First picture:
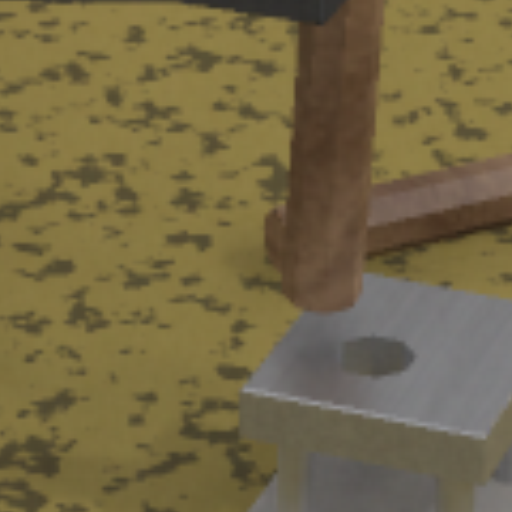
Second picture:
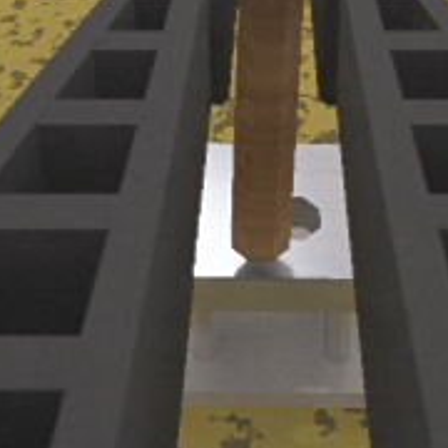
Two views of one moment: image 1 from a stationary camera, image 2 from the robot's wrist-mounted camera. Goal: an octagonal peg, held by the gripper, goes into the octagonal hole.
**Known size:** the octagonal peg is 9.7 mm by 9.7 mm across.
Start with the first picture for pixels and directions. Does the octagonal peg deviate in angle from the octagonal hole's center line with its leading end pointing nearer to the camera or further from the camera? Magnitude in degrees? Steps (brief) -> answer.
Leading end at [321, 294]
30 mm back along its center line: [336, 90]
If it were straight, that would be at [323, 82]
The difference has a component of 6.7 px nearer to the camera
At about 3.47 px/mm, that's 6.7 / 3.47 = 1.9 mm
Its back end leans asin(1.9 / 30) = 4° that way, so its leading end points further from the camera
So: Further, 4 degrees
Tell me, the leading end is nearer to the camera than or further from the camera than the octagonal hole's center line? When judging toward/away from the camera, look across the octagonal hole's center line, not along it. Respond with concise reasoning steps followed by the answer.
The first picture: leading end at [321, 294], octagonal hole at [374, 356]
The second picture: leading end at [259, 240], octagonal hole at [292, 217]
Let g be the gap along the axis, d the offset away from the first picture's camera, and s the offset to the right in the first picture
s ≈ -6.9 mm
In the first picture it looks 7.8 mm out along the axis: 0.87 g + 0.49 d = 7.8
In the second picture it looks -5.4 mm across the axis (right is positive): -0.93 d - 0.36 s = -5.4
Solving: g = 4.2 mm, d = 8.5 mm
So: Further
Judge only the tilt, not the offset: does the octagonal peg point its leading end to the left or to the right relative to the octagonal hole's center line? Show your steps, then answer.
Leading end at [321, 294]
30 mm back along its center line: [336, 90]
If it were straight, that would be at [323, 82]
The difference has a component of 13.4 px to the right
At about 7.97 px/mm, that's 13.4 / 7.97 = 1.7 mm
Its back end leans asin(1.7 / 30) = 3° that way, so its leading end points to the left
So: Left
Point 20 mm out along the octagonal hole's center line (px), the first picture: [376, 215]
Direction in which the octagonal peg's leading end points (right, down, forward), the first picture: [-0.07, 0.91, 0.41]
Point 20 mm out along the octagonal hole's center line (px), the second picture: [293, 124]
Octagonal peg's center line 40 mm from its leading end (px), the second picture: [269, 20]
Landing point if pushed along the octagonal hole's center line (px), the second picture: [259, 260]
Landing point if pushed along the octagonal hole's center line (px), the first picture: [321, 323]
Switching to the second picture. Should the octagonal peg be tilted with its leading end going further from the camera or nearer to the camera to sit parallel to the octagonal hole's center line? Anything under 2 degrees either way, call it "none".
Further
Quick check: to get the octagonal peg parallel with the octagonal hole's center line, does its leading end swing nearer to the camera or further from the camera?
Further
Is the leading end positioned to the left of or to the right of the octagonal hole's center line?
Left
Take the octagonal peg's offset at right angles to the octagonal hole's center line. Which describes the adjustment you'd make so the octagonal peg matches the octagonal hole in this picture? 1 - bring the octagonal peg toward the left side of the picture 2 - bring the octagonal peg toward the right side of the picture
2
